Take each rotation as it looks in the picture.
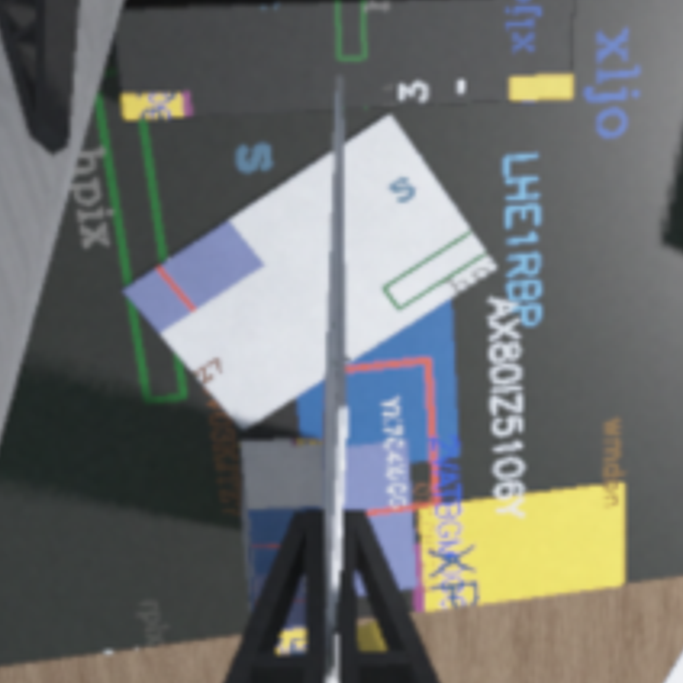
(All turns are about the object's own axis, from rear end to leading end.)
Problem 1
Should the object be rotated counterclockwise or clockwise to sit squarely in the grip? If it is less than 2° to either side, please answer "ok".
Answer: counterclockwise
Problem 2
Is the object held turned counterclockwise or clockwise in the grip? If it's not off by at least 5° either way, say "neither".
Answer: neither
